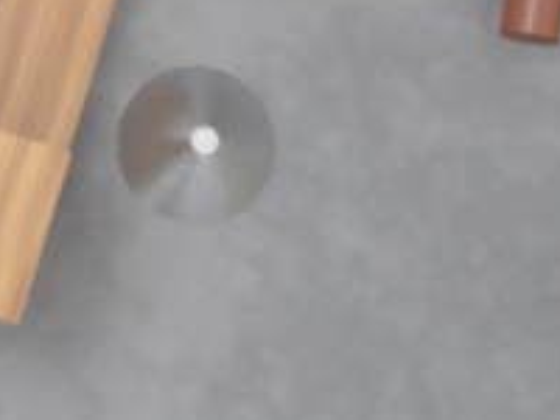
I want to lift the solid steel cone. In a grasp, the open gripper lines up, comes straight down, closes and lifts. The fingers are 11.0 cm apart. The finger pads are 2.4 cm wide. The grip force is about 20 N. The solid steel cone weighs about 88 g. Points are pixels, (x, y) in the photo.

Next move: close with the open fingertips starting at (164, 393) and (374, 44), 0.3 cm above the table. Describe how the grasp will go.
It slips out as the fingers close.
